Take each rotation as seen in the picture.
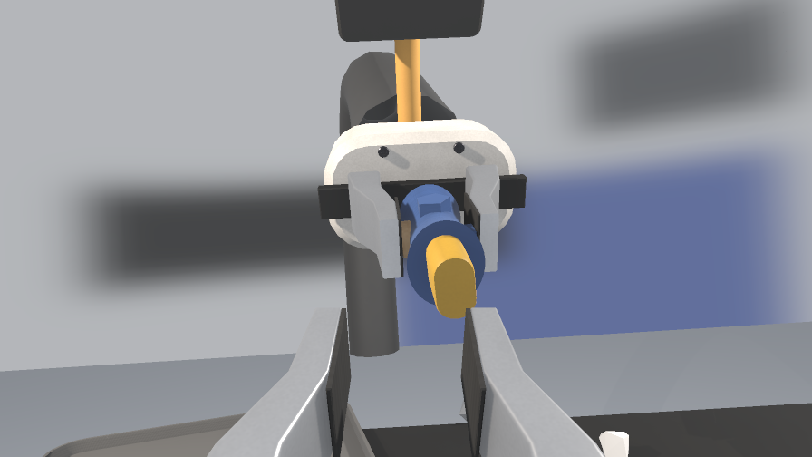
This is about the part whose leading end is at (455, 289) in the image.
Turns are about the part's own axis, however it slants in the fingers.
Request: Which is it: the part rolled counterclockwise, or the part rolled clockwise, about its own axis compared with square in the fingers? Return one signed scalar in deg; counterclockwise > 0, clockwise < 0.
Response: 5
